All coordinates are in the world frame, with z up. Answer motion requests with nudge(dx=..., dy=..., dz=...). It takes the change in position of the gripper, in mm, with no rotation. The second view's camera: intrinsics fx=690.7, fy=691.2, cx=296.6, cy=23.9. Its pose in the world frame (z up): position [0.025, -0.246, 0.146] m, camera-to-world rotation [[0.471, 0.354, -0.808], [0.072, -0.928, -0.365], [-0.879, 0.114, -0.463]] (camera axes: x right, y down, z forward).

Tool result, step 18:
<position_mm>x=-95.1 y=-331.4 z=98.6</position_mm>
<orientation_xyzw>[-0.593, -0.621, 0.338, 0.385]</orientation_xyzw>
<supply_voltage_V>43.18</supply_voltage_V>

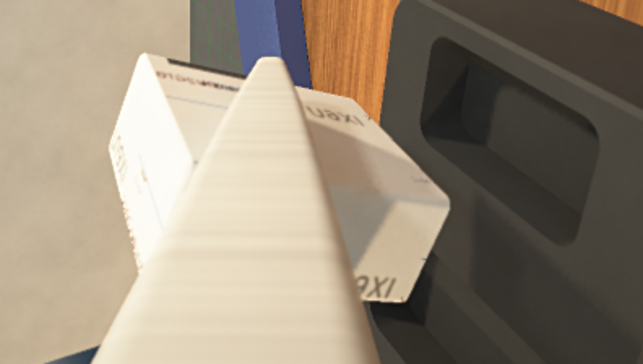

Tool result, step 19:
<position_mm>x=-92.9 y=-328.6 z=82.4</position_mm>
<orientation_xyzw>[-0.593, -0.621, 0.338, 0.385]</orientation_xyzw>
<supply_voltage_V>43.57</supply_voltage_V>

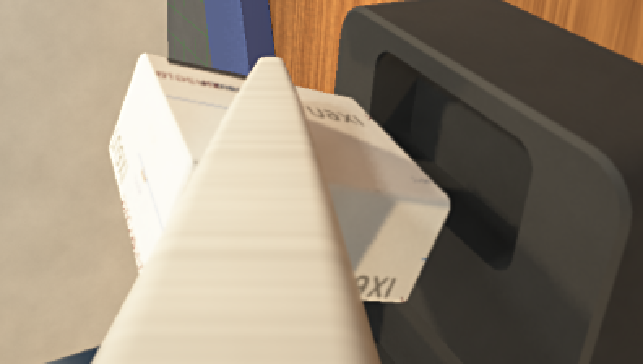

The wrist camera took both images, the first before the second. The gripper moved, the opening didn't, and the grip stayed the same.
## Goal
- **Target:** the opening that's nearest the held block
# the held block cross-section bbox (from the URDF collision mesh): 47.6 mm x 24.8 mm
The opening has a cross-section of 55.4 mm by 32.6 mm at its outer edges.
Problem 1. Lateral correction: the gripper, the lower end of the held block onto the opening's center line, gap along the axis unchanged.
nudge(dx=-0.4, dy=6.0, dz=0.0)

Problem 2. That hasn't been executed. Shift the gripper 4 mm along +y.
nudge(dx=0.0, dy=4.0, dz=0.0)

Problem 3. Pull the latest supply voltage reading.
43.57 V
